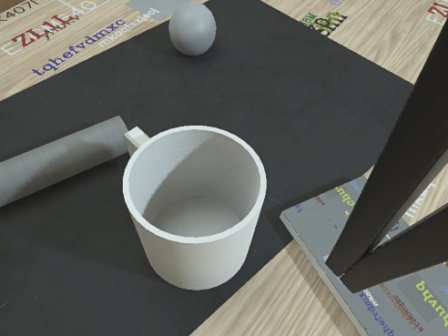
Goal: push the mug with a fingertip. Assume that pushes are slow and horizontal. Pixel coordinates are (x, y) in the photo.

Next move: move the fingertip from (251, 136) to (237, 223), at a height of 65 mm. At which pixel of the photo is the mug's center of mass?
(190, 213)

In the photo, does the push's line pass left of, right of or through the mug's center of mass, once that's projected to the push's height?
Right of it

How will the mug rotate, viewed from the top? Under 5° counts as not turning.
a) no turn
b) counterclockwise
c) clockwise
c
